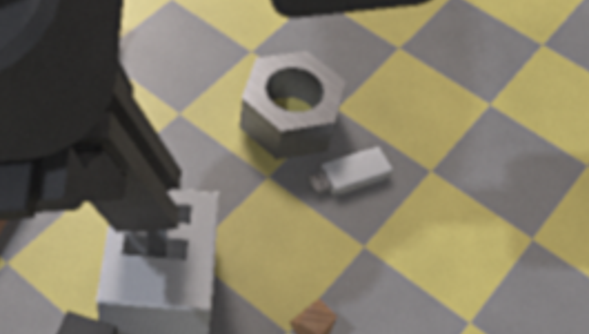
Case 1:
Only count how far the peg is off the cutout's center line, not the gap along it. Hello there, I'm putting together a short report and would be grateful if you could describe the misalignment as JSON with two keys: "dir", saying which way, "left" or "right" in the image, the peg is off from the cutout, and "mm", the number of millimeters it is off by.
{"dir": "left", "mm": 2.7}
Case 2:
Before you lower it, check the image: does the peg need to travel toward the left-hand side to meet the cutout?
No
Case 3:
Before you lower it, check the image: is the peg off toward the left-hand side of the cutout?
Yes
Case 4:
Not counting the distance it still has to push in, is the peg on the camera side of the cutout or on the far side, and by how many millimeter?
On the far side, 3.5 mm.
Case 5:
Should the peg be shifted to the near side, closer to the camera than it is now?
Yes
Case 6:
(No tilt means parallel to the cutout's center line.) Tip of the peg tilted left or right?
Right
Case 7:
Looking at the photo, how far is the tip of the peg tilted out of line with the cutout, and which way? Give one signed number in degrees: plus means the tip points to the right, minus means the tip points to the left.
17°
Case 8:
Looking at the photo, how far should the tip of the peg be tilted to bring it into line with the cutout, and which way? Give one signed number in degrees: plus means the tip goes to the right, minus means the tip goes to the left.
-17°
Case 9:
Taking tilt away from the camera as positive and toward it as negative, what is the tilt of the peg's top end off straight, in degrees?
-9°
